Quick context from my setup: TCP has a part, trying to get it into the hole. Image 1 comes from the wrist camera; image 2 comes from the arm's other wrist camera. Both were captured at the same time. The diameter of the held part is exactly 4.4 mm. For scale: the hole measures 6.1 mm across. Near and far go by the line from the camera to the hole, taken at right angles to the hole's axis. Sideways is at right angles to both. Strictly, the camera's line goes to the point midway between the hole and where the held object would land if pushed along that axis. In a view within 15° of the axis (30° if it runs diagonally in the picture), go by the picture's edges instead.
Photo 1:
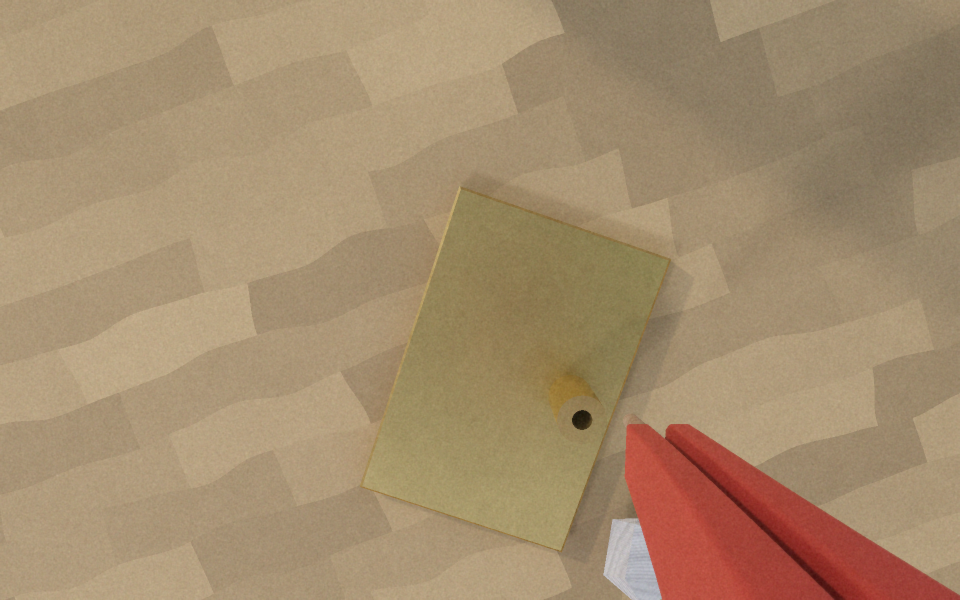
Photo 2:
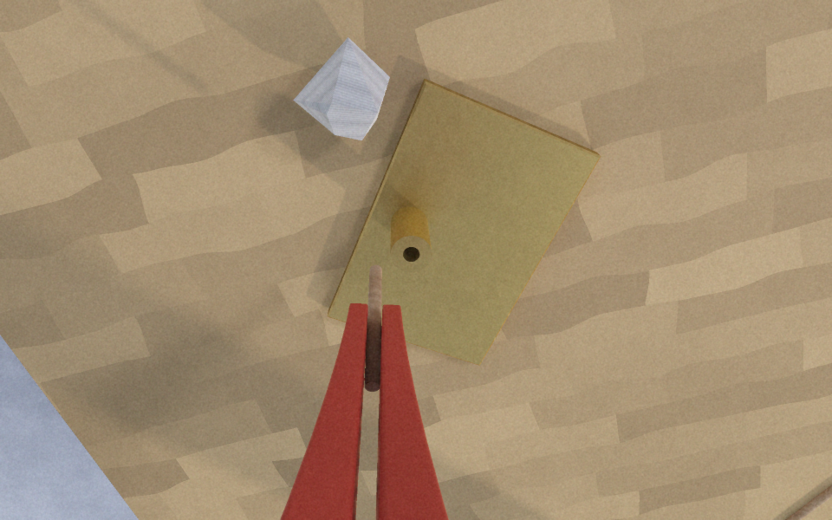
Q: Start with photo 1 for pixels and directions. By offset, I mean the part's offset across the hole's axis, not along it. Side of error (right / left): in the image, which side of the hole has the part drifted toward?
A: Right

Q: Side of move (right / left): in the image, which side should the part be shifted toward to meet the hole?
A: Left

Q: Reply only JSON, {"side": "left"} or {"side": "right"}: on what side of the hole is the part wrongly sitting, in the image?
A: {"side": "right"}
